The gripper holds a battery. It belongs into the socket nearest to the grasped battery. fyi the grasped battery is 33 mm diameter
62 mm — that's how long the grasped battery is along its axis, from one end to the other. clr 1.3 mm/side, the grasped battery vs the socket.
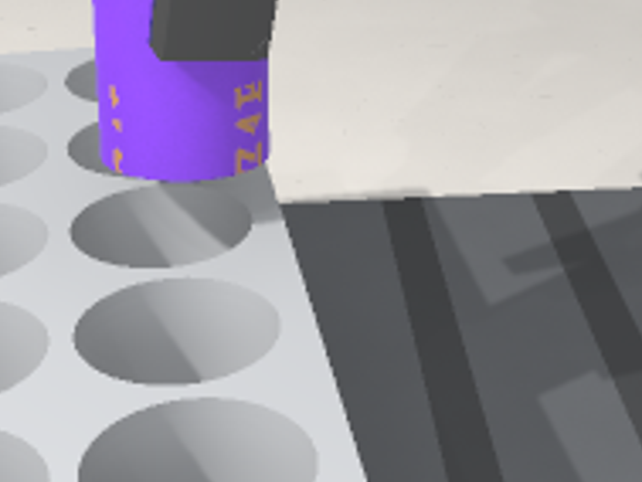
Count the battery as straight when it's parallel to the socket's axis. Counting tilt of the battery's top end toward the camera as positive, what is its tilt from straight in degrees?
-6°
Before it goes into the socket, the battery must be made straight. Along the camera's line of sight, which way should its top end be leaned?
Toward the camera
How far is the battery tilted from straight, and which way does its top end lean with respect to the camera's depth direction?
6 degrees, top end away from the camera
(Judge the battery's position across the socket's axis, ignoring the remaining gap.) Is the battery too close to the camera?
No.
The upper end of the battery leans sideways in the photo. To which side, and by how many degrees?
Right, 2°
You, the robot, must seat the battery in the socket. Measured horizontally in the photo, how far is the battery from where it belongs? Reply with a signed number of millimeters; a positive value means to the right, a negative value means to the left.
+5.7 mm
